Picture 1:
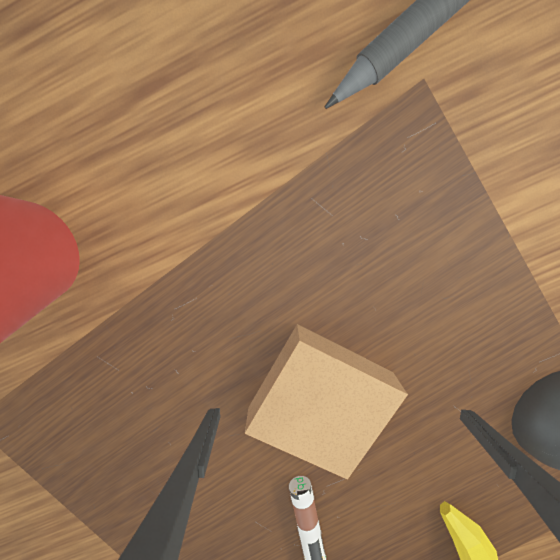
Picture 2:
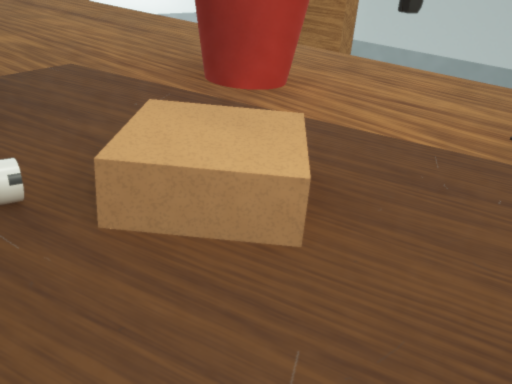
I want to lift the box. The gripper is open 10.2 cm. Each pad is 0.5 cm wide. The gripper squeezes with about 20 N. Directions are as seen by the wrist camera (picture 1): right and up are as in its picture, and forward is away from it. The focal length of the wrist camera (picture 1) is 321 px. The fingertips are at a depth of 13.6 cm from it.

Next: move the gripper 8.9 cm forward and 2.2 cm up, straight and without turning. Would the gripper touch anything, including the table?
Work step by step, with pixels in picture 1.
Path of the gripper's tip: [340, 413] to [316, 329]
Height above the table: 7.8 cm to -1.4 cm
After 7.8 cm, a finger hits the table at [238, 339].
Answer: Yes.

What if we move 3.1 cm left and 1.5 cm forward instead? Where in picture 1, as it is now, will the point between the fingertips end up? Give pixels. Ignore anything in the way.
[268, 400]

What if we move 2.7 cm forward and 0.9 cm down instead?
[330, 409]
